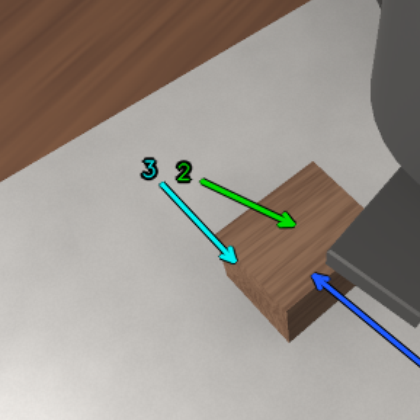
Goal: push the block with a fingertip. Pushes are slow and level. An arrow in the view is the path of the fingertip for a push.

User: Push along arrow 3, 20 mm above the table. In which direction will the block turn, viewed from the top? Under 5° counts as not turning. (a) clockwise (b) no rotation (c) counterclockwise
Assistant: c
